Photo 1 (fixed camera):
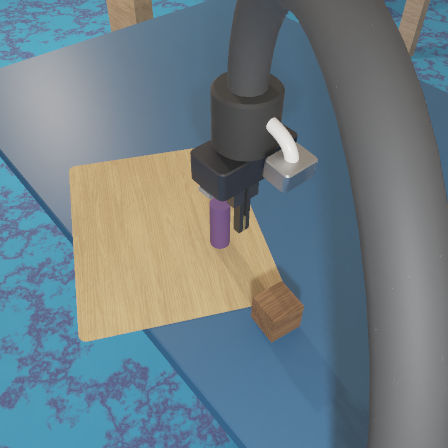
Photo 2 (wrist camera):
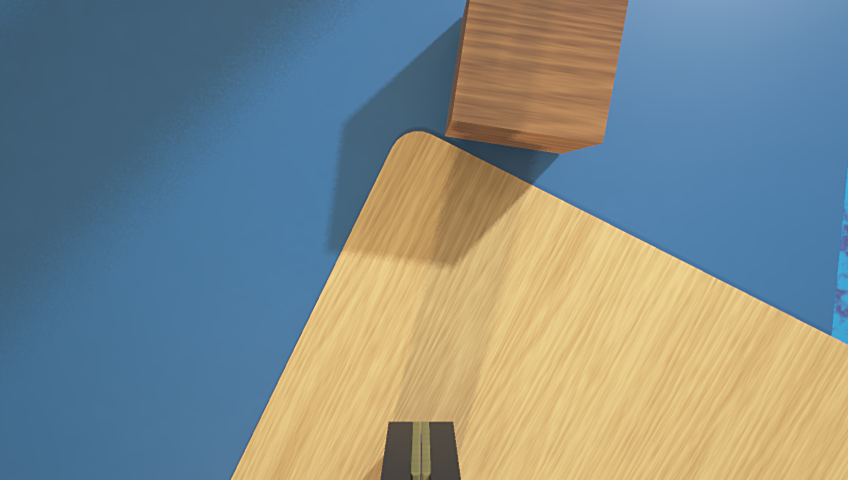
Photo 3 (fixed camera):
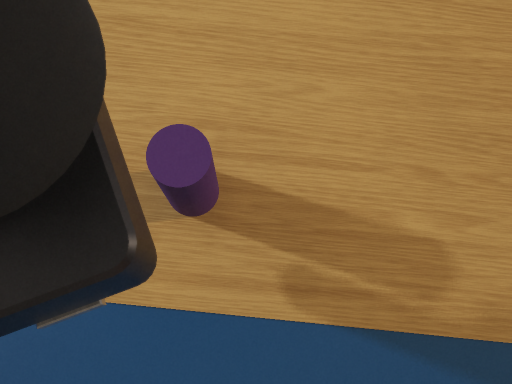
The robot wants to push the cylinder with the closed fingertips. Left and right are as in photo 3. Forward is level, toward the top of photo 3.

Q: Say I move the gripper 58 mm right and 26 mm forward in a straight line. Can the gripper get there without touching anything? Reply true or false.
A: false
